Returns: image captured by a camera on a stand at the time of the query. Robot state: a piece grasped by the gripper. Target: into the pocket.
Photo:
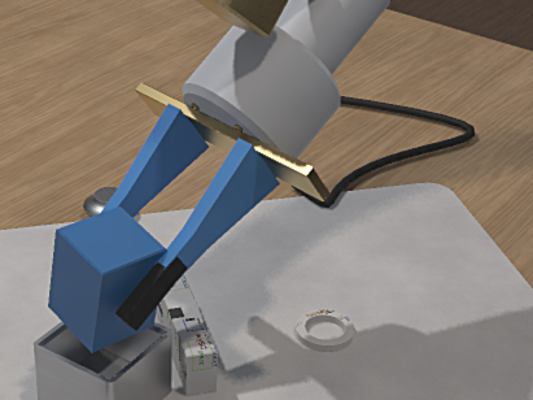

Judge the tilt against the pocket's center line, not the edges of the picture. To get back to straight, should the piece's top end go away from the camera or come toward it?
Away
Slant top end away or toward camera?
away
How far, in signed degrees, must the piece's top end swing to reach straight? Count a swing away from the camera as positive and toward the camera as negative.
+6°
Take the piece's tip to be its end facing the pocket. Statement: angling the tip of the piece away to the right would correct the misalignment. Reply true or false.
true
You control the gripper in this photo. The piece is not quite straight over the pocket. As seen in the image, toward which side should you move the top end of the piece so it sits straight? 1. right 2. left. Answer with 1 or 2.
2
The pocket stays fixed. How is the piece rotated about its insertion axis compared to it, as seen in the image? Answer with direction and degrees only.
clockwise 15 degrees
